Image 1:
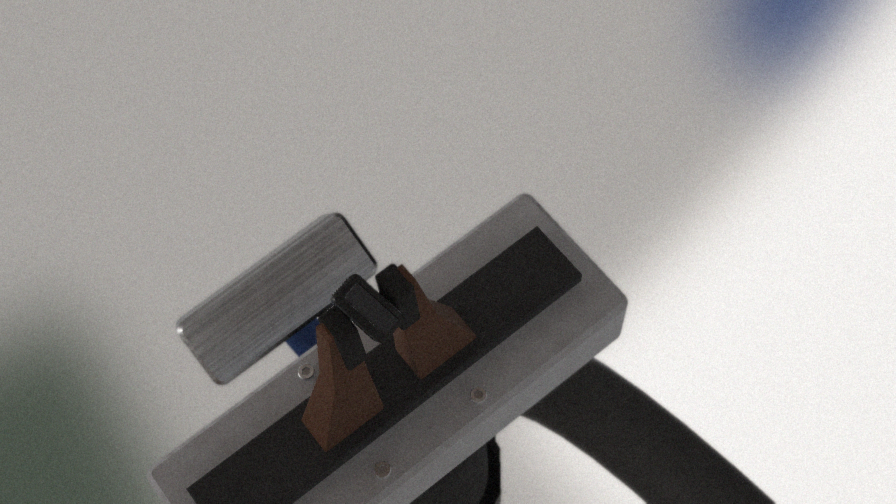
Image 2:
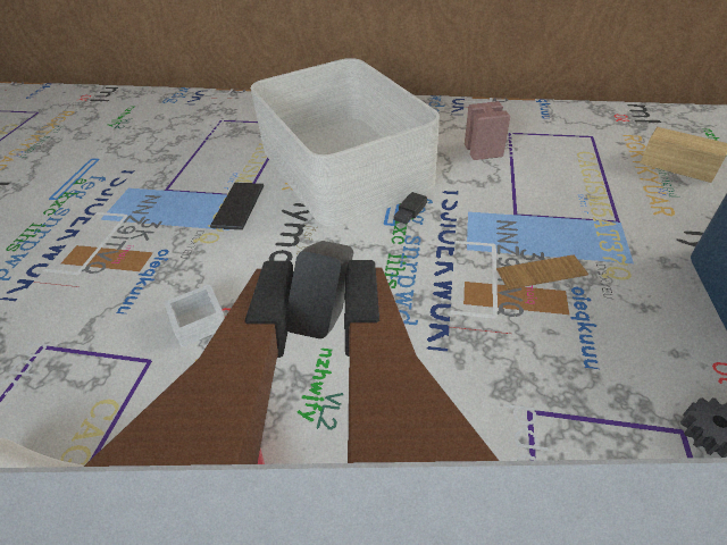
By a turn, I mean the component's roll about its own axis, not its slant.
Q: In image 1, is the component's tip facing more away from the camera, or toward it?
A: toward
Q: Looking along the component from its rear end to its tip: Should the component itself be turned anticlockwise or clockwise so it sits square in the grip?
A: anticlockwise
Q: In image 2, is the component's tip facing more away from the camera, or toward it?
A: away
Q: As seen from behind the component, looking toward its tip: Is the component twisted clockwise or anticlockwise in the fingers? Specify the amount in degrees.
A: 11.7° clockwise
